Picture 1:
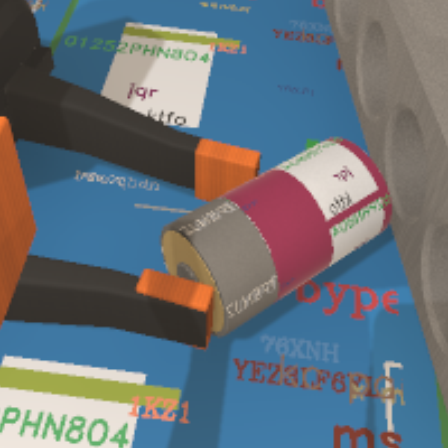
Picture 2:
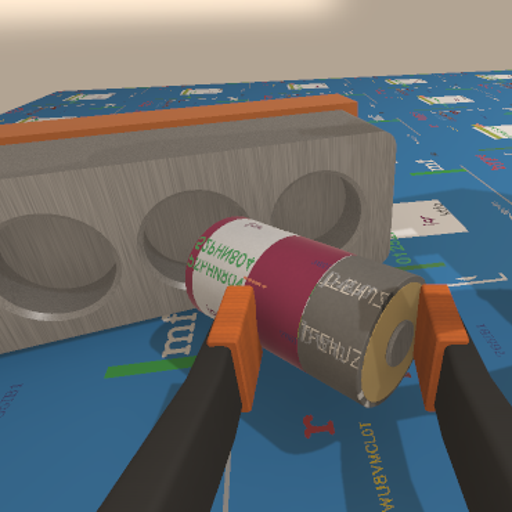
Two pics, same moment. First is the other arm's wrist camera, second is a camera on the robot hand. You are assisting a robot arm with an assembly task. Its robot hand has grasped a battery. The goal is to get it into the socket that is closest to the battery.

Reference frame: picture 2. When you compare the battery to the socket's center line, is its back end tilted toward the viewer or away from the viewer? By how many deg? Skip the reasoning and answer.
0°
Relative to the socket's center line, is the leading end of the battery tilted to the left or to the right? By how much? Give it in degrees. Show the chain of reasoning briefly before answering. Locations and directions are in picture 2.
Leading end at (229, 266)
50 mm back along its center line: (359, 324)
If it were straight, that would be at (266, 379)
The difference has a component of 107.7 px to the right
At about 4.21 px/mm, that's 107.7 / 4.21 = 25.6 mm
Its back end leans asin(25.6 / 50) = 31° that way, so its leading end points to the left
Answer: 31° left
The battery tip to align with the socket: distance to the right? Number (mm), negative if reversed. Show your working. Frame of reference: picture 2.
Leading end at (229, 266), socket at (199, 243)
Gap along the axis ≈ 18.5 mm
Pushed straight in, it lands at (221, 240)
Its miss has a component of 22.3 px to the right
Scale that way ≈ 2.95 px/mm
Offset = 22.3 / 2.95 = 7.6 mm
Answer: -7.6
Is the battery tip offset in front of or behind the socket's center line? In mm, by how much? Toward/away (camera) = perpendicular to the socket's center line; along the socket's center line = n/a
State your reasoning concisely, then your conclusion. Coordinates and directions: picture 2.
Picture 2: leading end at (229, 266), socket at (199, 243)
Picture 1: leading end at (353, 185), socket at (403, 162)
Let g be the gap along the axis, d the offset away from picture 2's camera, and s the offset to the right in picture 2
s ≈ 7.6 mm
In picture 2 it looks 9.2 mm out along the axis: 0.46 g + 0.89 d - 0.05 s = 9.2
In picture 1 it looks 16.0 mm out along the axis: 0.94 g + 0.25 d - 0.23 s = 16.0
Solving: g = 18.6 mm, d = 1.2 mm
Answer: 1.2 mm behind
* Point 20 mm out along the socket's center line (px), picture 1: (344, 164)
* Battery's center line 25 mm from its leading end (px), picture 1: (293, 220)
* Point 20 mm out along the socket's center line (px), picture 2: (205, 272)
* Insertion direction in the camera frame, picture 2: [-0.36, -0.48, 0.80]
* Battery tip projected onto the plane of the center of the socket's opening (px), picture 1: (409, 182)
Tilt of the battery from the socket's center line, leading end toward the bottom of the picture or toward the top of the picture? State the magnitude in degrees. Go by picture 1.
23° up
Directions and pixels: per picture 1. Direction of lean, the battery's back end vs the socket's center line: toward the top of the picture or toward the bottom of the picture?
Down
